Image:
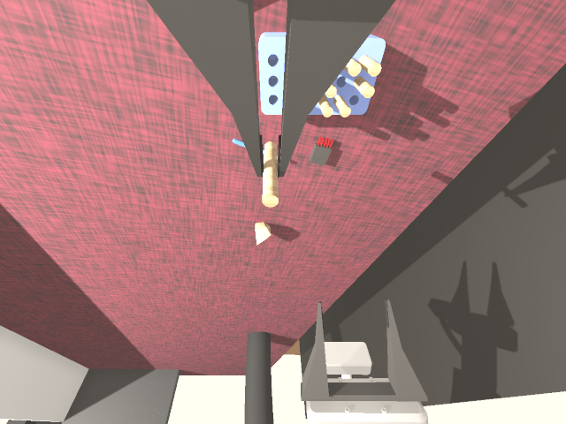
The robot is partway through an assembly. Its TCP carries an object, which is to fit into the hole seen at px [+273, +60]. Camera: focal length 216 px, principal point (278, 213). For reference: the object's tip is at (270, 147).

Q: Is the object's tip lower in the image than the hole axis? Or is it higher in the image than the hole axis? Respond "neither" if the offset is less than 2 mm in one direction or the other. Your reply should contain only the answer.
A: lower
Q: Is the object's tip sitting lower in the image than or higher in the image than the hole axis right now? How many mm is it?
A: lower, 34.0 mm
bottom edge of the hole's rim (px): (273, 66)
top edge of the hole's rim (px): (273, 54)
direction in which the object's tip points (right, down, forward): [-0.03, -0.71, 0.70]
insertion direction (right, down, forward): [-0.03, -0.71, 0.70]
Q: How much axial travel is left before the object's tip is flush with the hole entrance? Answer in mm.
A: Can't tell exactly when looking along the axis: probably 55 to 76 mm. A look from the side would settle it.
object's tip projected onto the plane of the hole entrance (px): (270, 107)
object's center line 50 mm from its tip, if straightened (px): (270, 198)
